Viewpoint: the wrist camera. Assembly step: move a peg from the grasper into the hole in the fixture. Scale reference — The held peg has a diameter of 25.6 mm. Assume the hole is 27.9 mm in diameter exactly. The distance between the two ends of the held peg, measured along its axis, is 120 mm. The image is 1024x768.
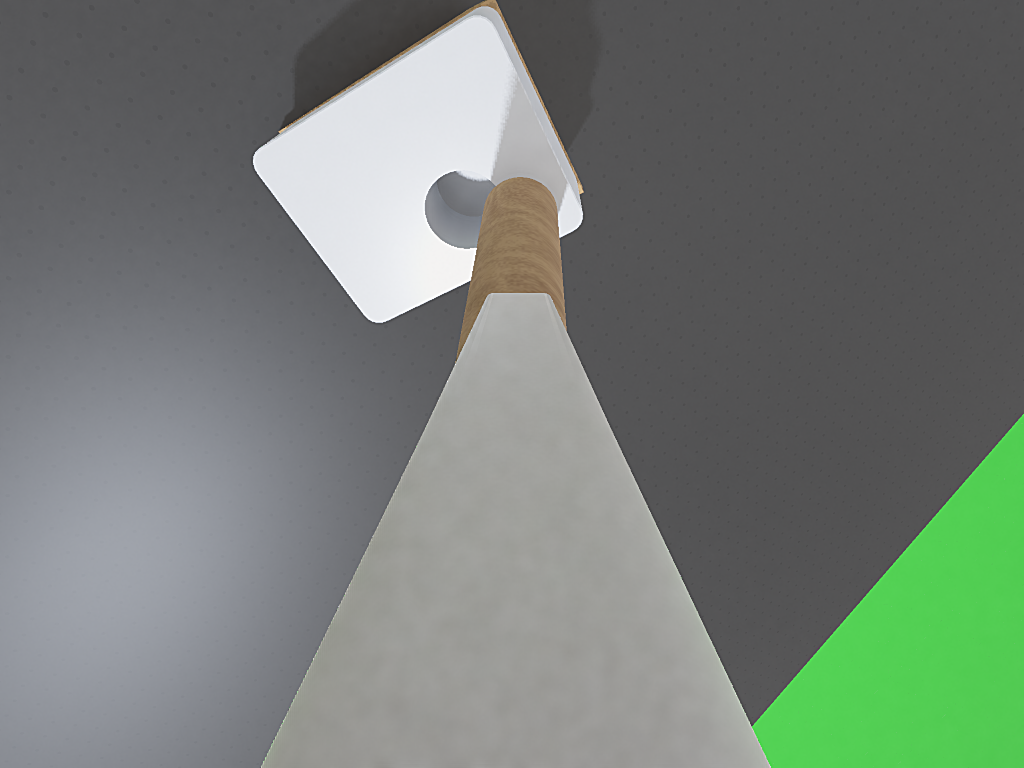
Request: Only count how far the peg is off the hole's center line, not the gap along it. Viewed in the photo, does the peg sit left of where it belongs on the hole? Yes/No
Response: No
